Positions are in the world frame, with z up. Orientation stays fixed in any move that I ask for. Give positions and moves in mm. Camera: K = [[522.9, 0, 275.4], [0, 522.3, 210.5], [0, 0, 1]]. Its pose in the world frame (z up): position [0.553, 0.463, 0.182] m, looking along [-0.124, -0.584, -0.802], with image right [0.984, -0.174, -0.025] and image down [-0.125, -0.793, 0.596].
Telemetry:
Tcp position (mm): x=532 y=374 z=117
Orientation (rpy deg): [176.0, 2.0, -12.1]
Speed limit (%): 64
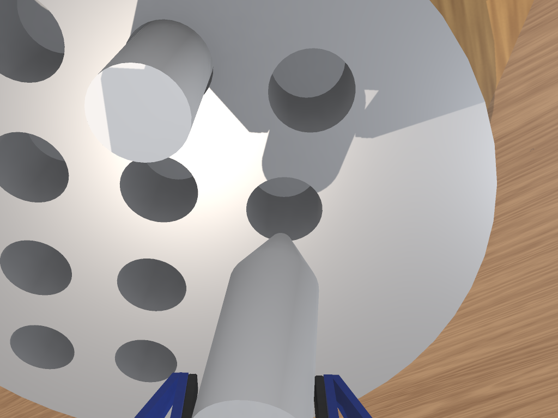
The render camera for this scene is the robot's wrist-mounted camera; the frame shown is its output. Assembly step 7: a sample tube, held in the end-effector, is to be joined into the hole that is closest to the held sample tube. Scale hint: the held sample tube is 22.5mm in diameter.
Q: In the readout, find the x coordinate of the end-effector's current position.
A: 532
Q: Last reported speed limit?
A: 64%
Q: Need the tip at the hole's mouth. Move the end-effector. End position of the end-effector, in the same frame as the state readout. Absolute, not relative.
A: x=532 y=371 z=98
